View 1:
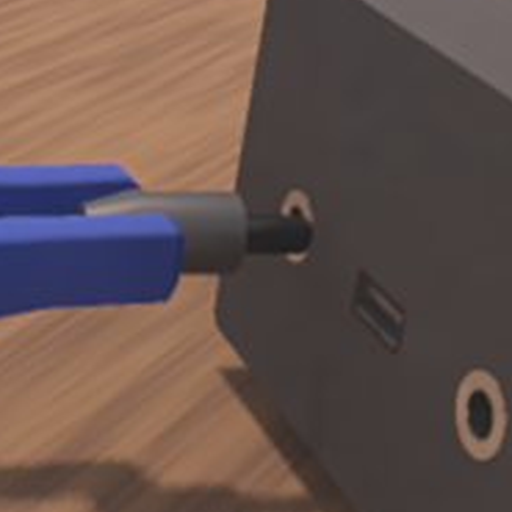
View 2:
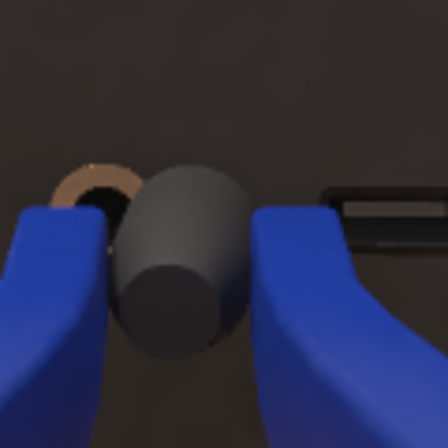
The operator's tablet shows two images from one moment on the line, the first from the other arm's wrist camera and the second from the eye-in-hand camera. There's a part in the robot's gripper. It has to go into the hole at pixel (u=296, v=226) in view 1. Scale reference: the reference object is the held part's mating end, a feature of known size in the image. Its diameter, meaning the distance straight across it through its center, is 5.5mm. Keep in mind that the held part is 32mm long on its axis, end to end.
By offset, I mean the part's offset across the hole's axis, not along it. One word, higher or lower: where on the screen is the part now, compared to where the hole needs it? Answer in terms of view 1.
lower
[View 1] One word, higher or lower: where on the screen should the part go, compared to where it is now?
higher
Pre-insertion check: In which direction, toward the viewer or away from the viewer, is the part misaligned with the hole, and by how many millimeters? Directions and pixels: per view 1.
Toward the viewer, 9.5 mm
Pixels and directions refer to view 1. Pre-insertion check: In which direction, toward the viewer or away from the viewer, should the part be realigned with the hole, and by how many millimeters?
Away from the viewer, 9.5 mm
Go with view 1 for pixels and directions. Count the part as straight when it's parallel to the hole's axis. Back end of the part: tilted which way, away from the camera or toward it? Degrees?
Away from the camera, 2°
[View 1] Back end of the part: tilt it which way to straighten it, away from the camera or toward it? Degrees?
Toward the camera, 2°
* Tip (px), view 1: [307, 234]
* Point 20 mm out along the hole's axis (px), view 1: [164, 228]
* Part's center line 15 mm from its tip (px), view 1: [203, 233]
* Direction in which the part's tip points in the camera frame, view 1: [0.99, 0.00, 0.16]
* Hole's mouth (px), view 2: [104, 217]
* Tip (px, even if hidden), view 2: [201, 197]
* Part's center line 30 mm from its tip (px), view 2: [172, 302]
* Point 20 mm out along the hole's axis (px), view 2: [85, 286]
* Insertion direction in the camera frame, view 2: [0.04, -0.33, 0.94]
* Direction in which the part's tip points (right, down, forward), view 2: [0.08, -0.32, 0.94]
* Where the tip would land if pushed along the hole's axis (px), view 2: [201, 189]
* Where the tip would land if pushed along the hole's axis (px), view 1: [325, 234]
